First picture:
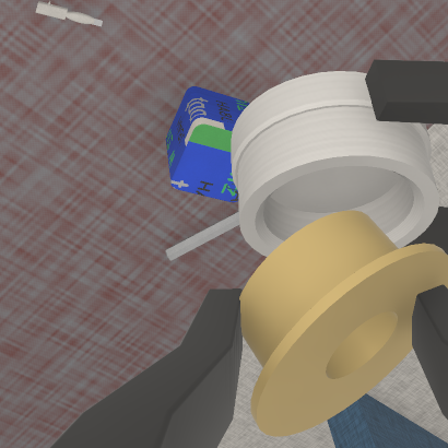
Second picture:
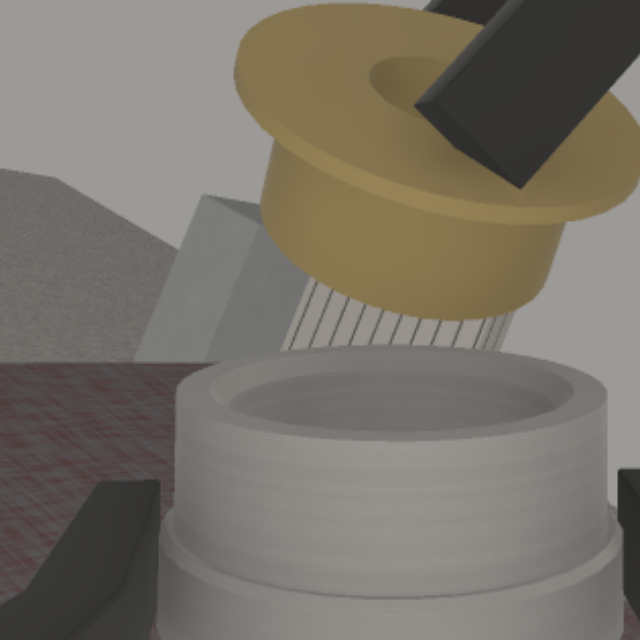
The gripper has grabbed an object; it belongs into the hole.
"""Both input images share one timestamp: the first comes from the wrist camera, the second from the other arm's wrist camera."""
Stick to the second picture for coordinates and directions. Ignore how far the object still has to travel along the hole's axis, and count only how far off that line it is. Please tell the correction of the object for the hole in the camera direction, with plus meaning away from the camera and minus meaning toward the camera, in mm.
-10 mm
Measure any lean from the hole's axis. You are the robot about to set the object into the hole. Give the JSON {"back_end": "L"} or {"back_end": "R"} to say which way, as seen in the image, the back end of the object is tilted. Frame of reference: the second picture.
{"back_end": "R"}
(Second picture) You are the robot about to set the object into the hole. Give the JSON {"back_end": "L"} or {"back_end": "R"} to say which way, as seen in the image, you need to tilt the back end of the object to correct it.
{"back_end": "L"}
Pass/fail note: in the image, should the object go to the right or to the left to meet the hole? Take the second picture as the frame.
To the left
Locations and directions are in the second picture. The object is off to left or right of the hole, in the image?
Right
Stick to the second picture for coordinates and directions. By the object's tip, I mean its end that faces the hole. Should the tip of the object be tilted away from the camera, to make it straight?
No
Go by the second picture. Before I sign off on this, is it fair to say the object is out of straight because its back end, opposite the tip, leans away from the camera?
No
